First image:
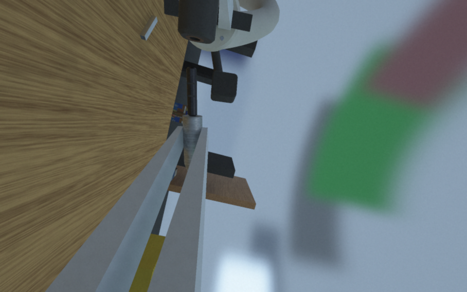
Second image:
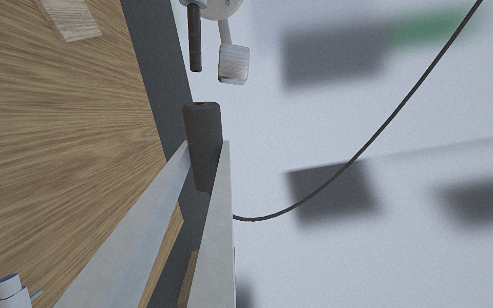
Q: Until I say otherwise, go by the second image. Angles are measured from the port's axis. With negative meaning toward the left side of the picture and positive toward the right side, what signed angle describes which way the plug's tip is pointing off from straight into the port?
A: -6°
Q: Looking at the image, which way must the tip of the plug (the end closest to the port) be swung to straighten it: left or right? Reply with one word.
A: right
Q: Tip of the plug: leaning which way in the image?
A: Left
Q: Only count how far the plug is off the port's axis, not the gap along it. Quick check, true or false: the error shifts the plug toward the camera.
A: False
